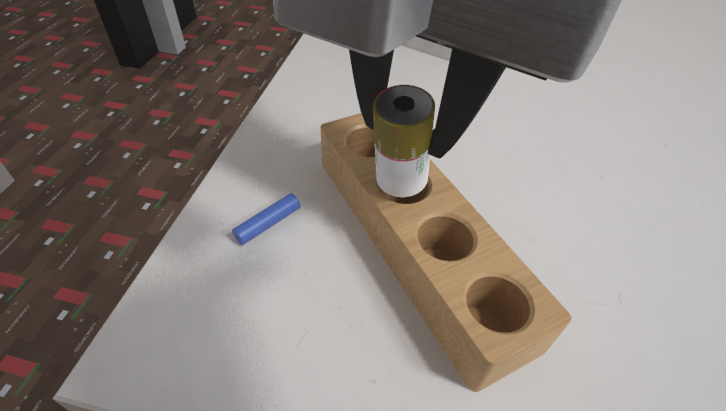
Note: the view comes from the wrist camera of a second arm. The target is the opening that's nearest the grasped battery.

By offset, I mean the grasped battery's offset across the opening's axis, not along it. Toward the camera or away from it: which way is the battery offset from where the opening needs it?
Toward

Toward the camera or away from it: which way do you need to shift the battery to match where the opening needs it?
Away

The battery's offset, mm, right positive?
-1.7 mm

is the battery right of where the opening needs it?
no

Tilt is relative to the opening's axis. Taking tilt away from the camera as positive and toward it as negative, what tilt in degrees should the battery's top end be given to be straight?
+8°

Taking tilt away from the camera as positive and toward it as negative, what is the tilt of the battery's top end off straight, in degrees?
-8°

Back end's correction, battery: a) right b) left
a
